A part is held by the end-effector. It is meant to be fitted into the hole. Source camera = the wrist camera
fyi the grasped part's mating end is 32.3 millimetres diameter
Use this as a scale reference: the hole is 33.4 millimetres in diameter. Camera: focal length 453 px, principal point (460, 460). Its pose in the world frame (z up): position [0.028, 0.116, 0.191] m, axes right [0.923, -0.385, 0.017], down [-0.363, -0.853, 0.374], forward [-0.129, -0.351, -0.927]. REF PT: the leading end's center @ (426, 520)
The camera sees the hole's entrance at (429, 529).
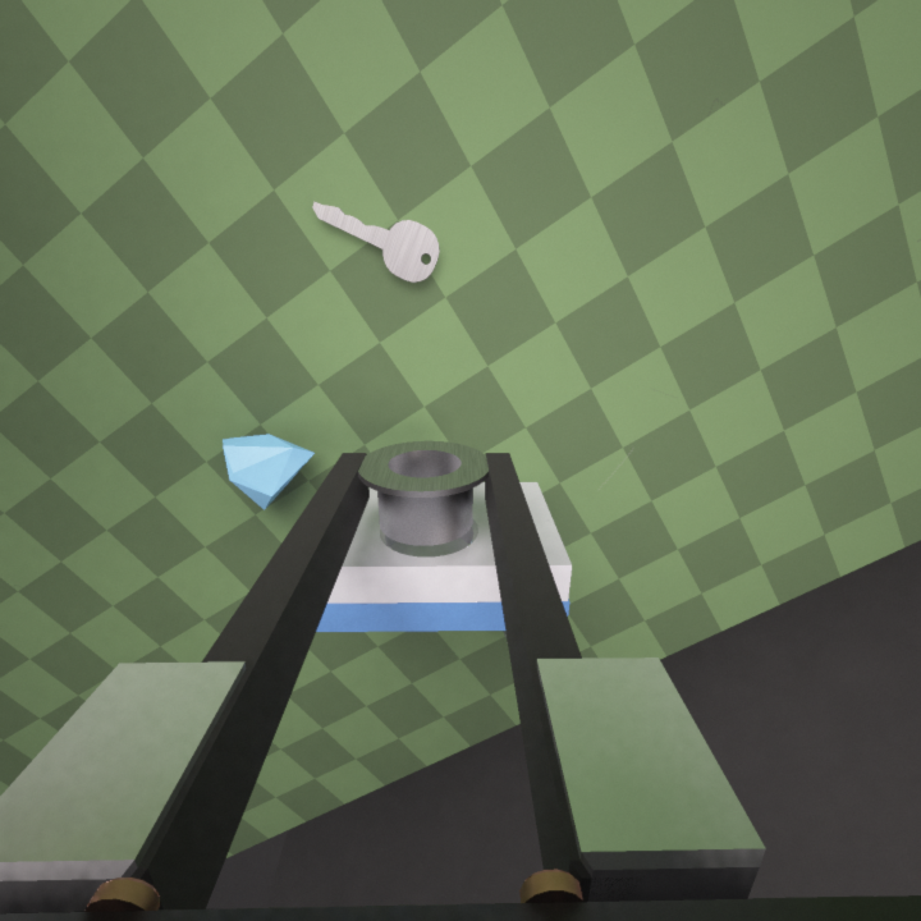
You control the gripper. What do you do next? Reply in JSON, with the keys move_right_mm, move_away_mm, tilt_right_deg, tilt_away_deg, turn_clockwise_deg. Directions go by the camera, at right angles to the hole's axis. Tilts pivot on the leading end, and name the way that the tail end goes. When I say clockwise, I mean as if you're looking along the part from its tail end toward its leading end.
{"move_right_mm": 1.0, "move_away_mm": 9.7, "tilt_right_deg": 0, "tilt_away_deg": 0, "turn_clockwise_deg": 0}
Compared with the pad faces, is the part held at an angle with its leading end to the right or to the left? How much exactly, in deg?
0 degrees
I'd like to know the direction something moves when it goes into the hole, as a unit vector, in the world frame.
[-0.39, -0.92, 0.00]
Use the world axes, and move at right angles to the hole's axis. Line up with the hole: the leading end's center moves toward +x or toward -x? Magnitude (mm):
+x, 0.3 mm
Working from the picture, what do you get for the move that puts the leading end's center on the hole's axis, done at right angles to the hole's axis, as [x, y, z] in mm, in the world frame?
[0.3, -0.1, -9.8]
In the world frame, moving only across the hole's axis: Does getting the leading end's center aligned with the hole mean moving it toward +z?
no
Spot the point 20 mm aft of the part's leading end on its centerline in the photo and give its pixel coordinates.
(425, 467)
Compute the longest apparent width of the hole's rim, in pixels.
89 px
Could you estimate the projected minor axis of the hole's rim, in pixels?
46 px
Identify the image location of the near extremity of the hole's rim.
(430, 554)
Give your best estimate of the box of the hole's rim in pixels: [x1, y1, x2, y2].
[384, 508, 473, 554]
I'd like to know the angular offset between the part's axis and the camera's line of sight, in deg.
61 degrees
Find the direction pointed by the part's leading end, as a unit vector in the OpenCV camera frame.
[0.00, 0.93, 0.37]
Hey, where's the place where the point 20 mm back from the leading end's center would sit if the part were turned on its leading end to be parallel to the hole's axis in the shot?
(425, 467)
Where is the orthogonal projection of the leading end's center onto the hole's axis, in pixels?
(428, 507)
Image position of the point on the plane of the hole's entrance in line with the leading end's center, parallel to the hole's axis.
(427, 543)
